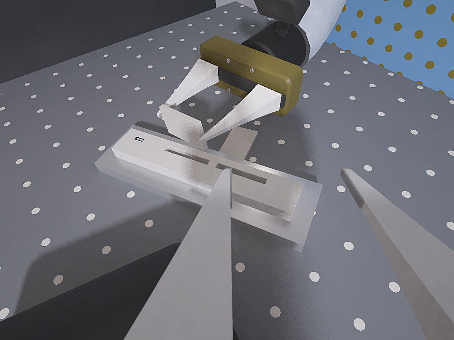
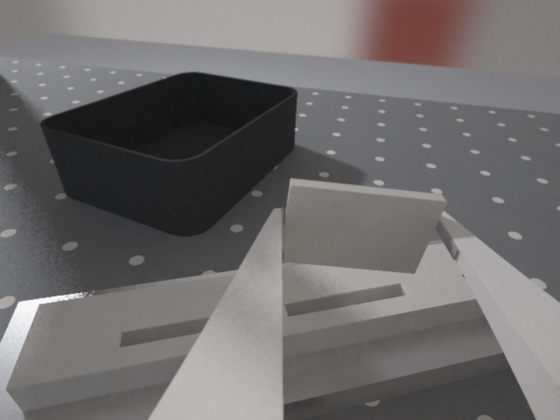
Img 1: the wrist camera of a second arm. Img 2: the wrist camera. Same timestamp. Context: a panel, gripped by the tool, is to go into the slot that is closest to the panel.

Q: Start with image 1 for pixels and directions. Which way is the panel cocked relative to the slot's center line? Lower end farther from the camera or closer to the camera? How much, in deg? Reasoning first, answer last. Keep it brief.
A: Lower end at [187, 139]
30 mm back along its center line: [180, 118]
If it were straight, that would be at [182, 118]
The difference has a component of 1.2 px farther from the camera
At about 0.63 px/mm, that's 1.2 / 0.63 = 1.9 mm
Its top leans asin(1.9 / 30) = 4° that way, so its lower end points closer to the camera
=> closer, 4°

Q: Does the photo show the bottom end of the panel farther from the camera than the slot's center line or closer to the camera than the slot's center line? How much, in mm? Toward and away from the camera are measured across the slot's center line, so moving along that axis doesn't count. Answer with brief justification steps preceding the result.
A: Image 1: lower end at [187, 139], slot at [186, 155]
Image 2: lower end at [346, 263], slot at [347, 299]
Let g be the gap along the axis, d the offset away from image 1's camera, and s the offset to the right in image 1
s ≈ 5.0 mm
In image 1 it looks 15.8 mm out along the axis: 0.69 g + 0.72 d - 0.01 s = 15.8
In image 2 it looks -3.3 mm across the axis (right is positive): 0.95 d - 0.31 s = -3.3
Solving: g = 24.9 mm, d = -1.8 mm
=> closer, 1.8 mm

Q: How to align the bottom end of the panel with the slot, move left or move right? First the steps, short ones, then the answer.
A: Lower end at [187, 139], slot at [186, 155]
Gap along the axis ≈ 24.9 mm
Pushed straight in, it lands at [191, 155]
Its miss has a component of 4.3 px right
Scale that way ≈ 0.86 px/mm
Offset = 4.3 / 0.86 = 5.0 mm
=> left

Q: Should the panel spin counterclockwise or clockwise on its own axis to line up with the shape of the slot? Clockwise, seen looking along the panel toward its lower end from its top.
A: counterclockwise

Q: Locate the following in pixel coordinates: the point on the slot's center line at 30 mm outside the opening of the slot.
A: [181, 136]

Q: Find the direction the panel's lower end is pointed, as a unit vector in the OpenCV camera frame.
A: [0.14, 0.66, 0.74]

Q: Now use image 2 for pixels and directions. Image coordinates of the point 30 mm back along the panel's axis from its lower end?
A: [364, 203]

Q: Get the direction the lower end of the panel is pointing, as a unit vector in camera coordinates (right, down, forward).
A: [-0.12, 0.83, 0.55]

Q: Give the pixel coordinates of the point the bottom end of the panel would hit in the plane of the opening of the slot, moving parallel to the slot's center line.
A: [339, 303]
